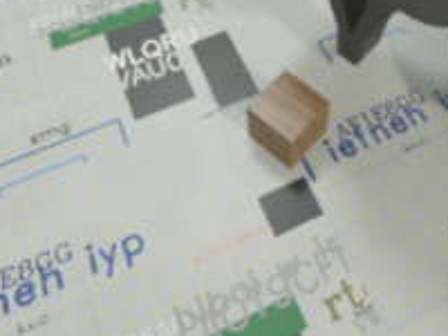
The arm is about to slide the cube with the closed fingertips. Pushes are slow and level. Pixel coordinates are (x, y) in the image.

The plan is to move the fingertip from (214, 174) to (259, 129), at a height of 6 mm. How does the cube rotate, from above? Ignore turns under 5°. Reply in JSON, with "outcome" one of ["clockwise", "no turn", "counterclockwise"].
{"outcome": "clockwise"}
